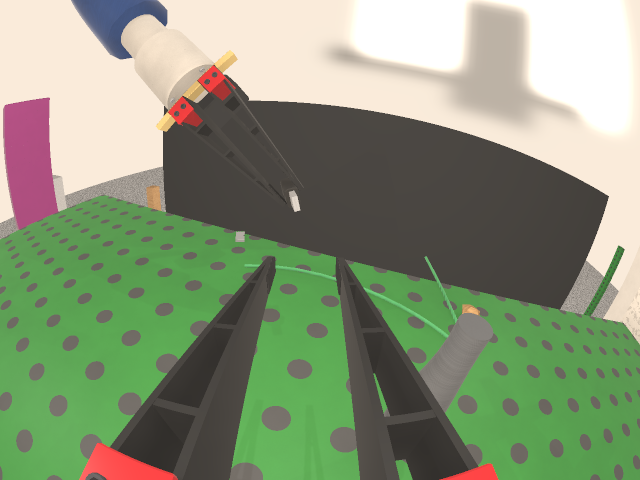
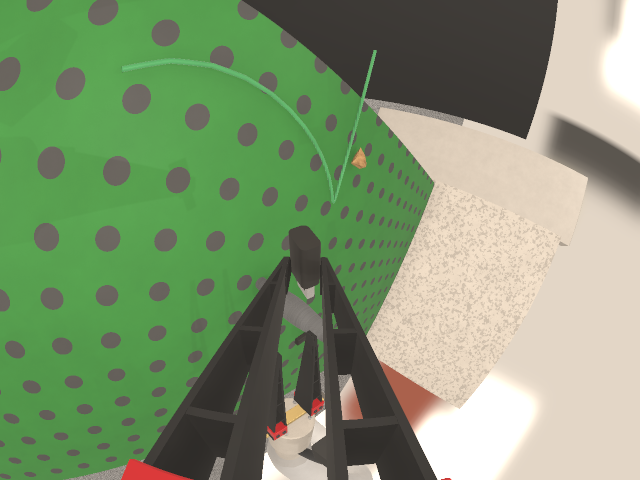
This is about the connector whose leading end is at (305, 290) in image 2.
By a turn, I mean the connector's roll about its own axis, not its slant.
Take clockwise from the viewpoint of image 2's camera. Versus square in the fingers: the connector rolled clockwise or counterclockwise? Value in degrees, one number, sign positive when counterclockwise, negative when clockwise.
29

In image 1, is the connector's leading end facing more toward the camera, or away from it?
toward
